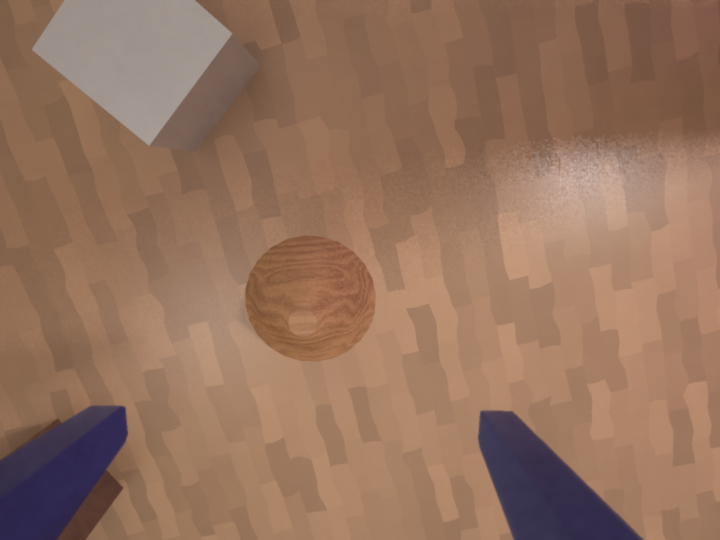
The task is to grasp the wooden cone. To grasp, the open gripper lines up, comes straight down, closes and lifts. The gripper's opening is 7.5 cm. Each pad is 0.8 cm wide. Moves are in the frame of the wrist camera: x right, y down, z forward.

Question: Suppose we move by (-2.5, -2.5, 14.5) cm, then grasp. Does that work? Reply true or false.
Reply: false

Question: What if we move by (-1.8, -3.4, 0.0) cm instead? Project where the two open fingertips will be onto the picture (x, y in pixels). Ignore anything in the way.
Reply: (43, 258) and (396, 264)

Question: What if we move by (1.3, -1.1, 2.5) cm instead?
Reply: (224, 350) and (505, 354)

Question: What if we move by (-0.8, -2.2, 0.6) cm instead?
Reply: (104, 314) and (437, 319)

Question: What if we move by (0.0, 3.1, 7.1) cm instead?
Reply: (224, 442) and (429, 444)
